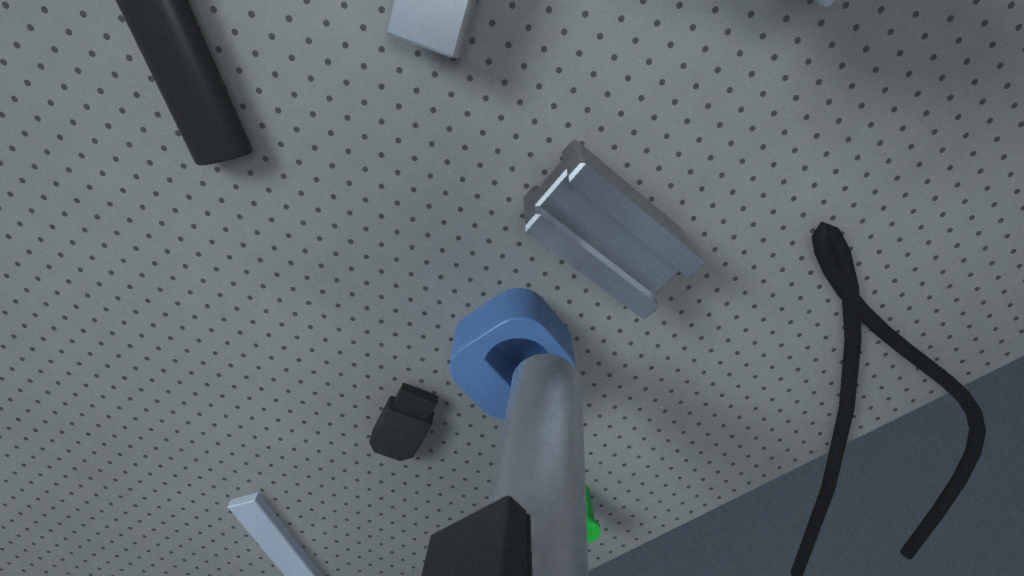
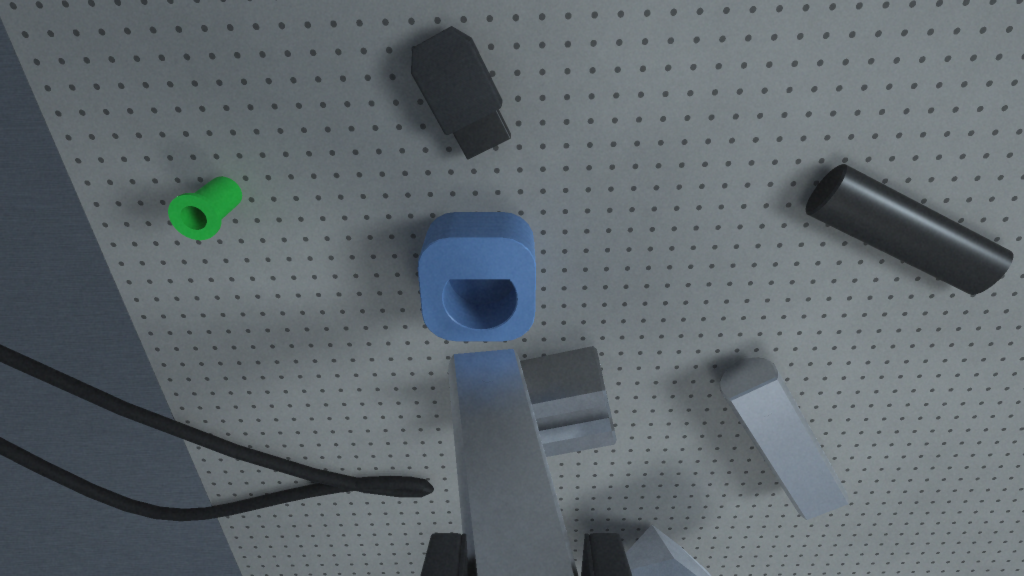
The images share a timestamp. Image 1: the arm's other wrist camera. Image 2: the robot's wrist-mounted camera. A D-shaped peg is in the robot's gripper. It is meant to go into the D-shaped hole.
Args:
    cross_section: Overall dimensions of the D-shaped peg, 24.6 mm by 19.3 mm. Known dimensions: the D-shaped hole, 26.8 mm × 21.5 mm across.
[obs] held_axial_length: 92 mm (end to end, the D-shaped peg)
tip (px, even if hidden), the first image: [546, 383]
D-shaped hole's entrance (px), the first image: [518, 367]
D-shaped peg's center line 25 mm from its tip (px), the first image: [543, 427]
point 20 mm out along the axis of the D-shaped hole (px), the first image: [519, 401]
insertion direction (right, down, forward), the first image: [-0.01, -0.48, 0.88]
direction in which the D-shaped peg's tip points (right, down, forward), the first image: [0.09, -0.38, 0.92]
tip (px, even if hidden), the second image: [484, 366]
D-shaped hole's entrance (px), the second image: [479, 299]
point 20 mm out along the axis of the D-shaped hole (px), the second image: [476, 330]
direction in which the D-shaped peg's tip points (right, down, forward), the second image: [-0.15, -0.48, 0.86]
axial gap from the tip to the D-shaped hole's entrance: 22.5 mm
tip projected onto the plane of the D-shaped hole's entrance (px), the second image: [486, 329]
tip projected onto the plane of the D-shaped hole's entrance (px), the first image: [542, 346]

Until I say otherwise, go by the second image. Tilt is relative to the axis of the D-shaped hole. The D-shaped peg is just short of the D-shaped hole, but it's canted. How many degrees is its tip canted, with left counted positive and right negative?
+8.6°

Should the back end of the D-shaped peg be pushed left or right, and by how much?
Left, 8.6°

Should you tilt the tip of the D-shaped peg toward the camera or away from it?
toward

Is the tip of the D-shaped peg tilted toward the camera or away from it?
away

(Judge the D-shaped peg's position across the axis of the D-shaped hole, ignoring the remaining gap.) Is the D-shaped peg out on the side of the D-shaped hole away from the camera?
Yes

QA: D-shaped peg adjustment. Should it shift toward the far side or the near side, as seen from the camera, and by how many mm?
Near side, 13.0 mm

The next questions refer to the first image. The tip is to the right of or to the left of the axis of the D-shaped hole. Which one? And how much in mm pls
10.0 mm right

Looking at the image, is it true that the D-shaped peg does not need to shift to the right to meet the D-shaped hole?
Yes
